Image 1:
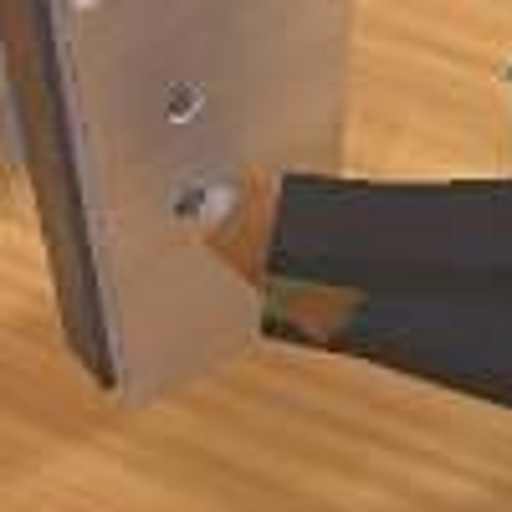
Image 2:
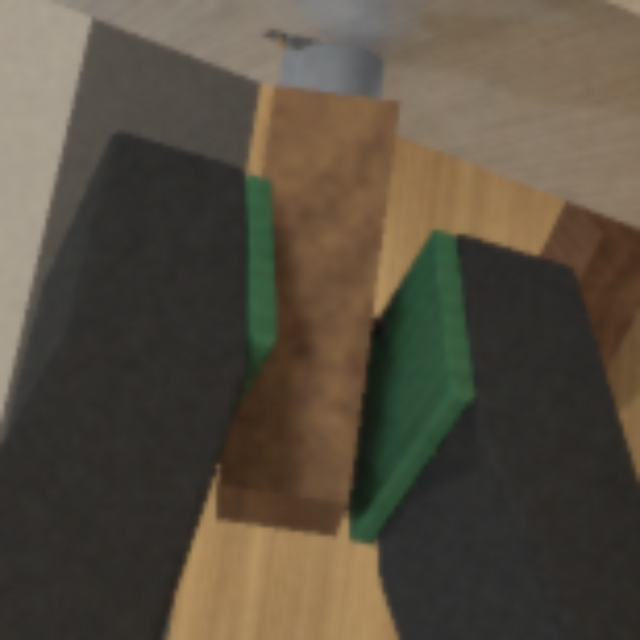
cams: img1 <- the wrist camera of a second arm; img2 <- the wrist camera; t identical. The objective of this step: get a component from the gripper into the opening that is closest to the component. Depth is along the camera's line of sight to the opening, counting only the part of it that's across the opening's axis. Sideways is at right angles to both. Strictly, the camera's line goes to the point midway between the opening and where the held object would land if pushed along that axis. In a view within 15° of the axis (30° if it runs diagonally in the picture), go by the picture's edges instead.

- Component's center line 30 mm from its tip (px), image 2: x=280, y=502
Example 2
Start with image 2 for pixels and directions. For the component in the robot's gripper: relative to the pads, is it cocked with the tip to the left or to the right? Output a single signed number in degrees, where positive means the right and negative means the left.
-3
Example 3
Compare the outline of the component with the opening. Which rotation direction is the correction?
Clockwise
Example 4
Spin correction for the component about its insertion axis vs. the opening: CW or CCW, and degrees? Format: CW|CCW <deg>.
CW 18
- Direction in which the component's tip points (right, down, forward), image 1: [-0.73, -0.57, 0.39]
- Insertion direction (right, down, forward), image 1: [-0.58, -0.59, 0.55]
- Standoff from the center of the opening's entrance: 0.8 mm
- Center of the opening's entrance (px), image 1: x=191, y=204
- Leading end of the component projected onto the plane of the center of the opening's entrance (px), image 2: x=345, y=48
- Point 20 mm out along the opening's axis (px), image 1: x=262, y=285
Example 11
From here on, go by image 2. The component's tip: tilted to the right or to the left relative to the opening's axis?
Left
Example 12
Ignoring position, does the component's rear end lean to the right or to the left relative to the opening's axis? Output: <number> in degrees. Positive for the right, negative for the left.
9
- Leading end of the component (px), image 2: x=341, y=59
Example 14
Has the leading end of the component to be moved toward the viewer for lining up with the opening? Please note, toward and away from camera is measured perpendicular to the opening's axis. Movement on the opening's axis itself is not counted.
No
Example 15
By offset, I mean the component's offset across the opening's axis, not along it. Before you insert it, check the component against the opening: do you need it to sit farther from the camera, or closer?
Farther
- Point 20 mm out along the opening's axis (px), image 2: x=237, y=334
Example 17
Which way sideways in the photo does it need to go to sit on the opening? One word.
left
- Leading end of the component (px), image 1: x=211, y=197
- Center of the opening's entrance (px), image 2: x=326, y=55
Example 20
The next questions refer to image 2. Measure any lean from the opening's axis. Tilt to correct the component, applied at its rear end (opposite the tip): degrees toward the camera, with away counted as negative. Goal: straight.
-9°
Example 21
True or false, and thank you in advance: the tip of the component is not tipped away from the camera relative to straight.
False
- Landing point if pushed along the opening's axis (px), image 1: x=208, y=194
